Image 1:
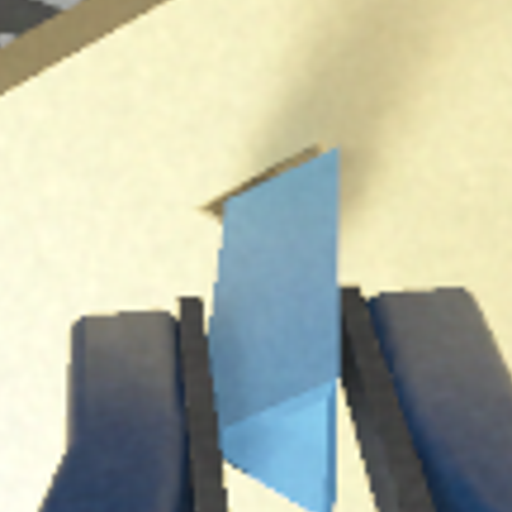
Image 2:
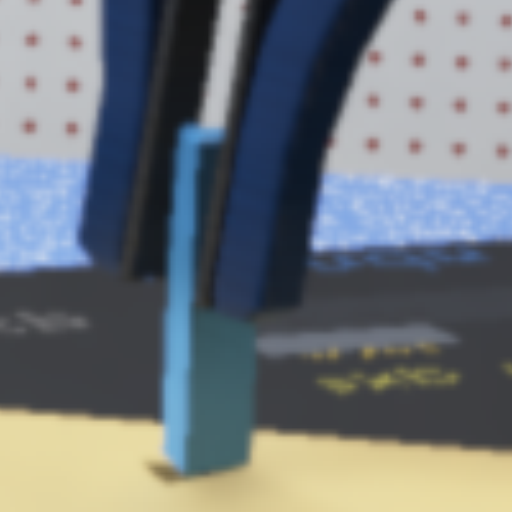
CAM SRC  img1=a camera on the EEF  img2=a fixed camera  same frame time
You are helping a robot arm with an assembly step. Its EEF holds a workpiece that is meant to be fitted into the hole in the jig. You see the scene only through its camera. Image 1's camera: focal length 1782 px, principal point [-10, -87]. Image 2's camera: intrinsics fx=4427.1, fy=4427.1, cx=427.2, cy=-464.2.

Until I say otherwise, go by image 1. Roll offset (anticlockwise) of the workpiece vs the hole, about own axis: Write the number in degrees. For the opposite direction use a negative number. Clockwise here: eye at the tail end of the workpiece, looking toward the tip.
-1.8

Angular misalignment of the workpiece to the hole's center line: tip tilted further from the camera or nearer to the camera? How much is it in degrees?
0.6 degrees further

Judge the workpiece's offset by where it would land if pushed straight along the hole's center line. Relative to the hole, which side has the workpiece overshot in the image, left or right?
Right

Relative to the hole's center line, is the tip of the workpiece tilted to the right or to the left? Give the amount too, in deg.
0.3 degrees right

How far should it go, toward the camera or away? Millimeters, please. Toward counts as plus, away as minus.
-1.0 mm

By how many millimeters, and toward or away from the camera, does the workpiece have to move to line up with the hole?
1.0 mm away from the camera.
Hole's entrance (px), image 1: [280, 210]
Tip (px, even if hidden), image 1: [300, 201]
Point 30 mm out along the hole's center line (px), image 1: [266, 428]
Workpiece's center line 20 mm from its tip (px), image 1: [293, 330]
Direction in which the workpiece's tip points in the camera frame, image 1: [0.19, -0.26, 0.95]
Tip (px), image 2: [199, 469]
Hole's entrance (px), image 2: [182, 469]
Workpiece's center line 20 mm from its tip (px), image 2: [206, 274]
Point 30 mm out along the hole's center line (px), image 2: [192, 177]
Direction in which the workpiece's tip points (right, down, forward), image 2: [-0.04, 1.00, 0.02]
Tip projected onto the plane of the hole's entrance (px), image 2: [199, 471]
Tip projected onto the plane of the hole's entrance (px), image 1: [300, 200]
